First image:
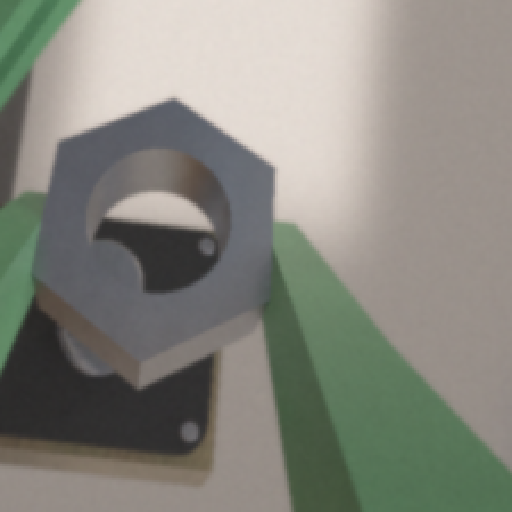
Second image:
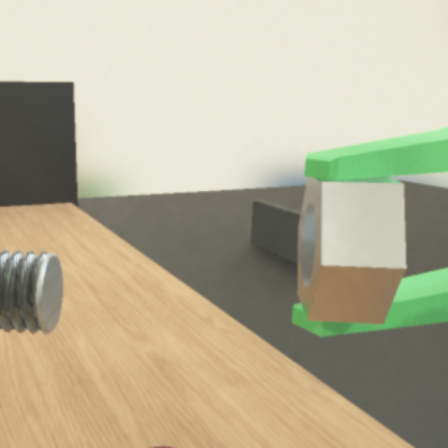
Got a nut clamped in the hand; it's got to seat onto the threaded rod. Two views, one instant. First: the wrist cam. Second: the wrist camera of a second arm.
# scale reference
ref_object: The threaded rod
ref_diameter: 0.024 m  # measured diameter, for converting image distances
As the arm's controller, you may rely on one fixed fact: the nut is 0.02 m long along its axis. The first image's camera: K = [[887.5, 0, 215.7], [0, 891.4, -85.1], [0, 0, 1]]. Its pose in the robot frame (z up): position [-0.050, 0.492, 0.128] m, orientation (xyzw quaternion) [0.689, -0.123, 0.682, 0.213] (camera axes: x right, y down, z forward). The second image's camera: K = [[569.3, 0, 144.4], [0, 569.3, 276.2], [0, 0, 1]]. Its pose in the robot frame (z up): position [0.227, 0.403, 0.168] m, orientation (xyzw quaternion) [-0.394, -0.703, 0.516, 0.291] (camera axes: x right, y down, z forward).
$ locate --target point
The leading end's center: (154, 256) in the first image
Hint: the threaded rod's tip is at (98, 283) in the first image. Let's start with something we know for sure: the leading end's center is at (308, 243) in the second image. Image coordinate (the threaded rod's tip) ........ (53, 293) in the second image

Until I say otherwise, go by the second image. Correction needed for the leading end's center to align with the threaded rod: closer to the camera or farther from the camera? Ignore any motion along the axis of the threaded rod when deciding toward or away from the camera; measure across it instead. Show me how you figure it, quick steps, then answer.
The second image: leading end at (308, 243), threaded rod at (53, 293)
The first image: leading end at (154, 256), threaded rod at (98, 283)
Let g be the gap along the axis, d the offset away from the second image's camera, and s the offset downward in the second image
s ≈ -16.9 mm
In the second image it looks 71.4 mm out along the axis: 0.96 g + 0.28 d + 0.01 s = 71.4
In the first image it looks 3.8 mm out along the axis: 0.27 g - 0.85 d + 0.45 s = 3.8
Solving: g = 71.8 mm, d = 9.4 mm
Answer: Closer

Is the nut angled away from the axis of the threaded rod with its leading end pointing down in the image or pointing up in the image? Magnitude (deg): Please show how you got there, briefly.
Leading end at (308, 243)
20 mm back along its center line: (380, 246)
If it were straight, that would be at (380, 246)
The difference has a component of 0.4 px down in the image
At about 3.54 px/mm, that's 0.4 / 3.54 = 0.1 mm
Its tail end leans asin(0.1 / 20) = 0° that way
Answer: 0°
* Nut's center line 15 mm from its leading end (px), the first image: (157, 228)
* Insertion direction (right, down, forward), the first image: [-0.09, 0.61, 0.78]
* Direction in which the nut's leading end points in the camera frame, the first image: [-0.09, 0.62, 0.78]
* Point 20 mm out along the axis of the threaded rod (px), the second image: (122, 296)
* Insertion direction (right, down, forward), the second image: [-0.99, -0.04, 0.12]
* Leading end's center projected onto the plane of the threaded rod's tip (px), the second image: (63, 235)
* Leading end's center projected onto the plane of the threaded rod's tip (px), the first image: (143, 347)
